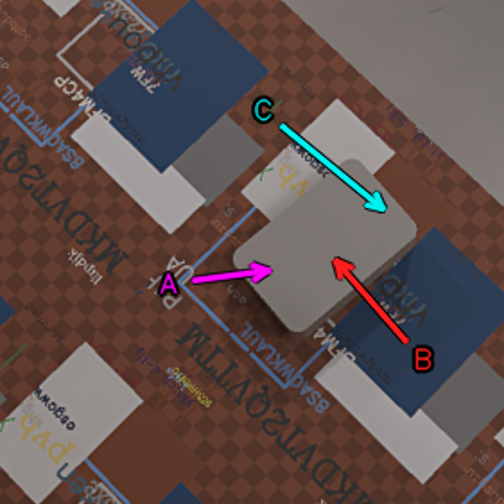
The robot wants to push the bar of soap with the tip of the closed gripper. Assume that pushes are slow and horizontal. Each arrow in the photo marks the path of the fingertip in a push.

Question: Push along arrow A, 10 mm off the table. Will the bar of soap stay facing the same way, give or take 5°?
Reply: Yes.
